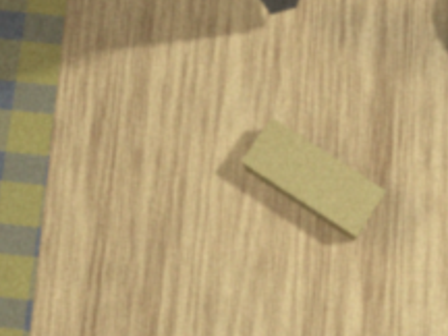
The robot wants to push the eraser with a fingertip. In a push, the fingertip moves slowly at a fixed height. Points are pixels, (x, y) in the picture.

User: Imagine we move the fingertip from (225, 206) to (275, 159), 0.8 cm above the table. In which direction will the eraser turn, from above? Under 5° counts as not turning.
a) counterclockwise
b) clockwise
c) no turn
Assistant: b
